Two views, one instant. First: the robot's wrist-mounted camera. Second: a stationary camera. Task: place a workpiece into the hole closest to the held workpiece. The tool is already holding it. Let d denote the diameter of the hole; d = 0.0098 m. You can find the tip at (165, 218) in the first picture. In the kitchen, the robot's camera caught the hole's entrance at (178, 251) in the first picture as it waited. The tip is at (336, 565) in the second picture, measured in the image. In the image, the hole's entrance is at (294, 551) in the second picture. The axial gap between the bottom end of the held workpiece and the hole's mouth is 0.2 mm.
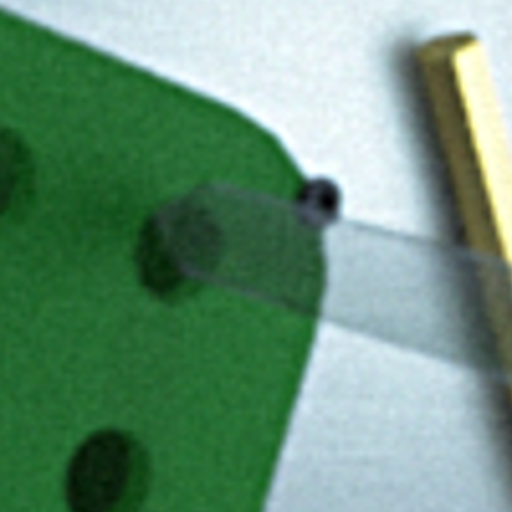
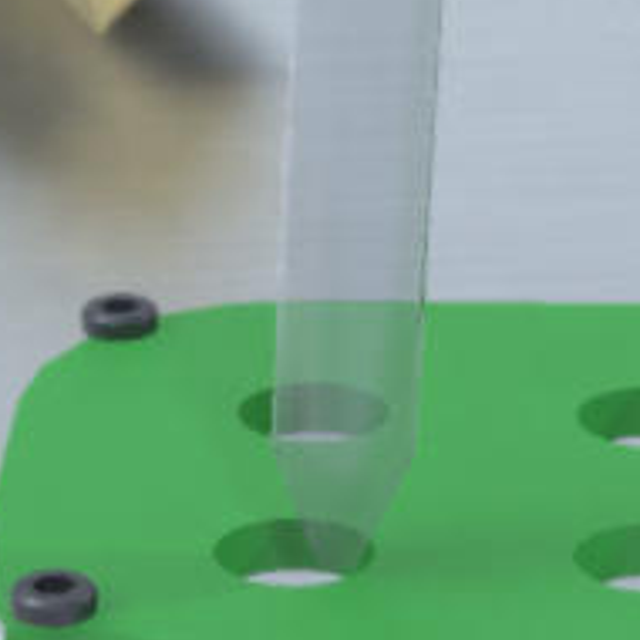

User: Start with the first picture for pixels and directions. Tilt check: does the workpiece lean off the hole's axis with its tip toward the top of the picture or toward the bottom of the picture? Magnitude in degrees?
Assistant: 2° up
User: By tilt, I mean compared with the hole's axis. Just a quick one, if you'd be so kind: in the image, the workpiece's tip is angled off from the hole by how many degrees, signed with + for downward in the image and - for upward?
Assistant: -2°
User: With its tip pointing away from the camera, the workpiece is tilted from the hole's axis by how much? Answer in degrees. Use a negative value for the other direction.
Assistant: 3
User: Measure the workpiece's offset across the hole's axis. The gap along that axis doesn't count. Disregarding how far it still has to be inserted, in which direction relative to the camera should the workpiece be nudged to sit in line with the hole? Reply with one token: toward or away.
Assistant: away
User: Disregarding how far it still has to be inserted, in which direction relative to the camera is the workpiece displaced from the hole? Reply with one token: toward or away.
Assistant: toward
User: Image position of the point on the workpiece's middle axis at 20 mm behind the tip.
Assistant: (287, 254)
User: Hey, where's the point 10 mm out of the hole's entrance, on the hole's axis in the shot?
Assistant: (242, 267)
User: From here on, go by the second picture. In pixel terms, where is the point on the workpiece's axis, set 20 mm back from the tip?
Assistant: (354, 248)
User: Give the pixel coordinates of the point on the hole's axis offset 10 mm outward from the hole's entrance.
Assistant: (293, 398)
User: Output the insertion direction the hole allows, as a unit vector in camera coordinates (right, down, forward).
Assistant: [0.02, 0.90, 0.44]
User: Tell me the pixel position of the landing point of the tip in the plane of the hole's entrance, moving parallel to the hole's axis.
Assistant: (336, 568)
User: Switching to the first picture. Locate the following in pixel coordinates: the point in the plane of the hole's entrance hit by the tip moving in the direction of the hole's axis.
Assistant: (164, 217)
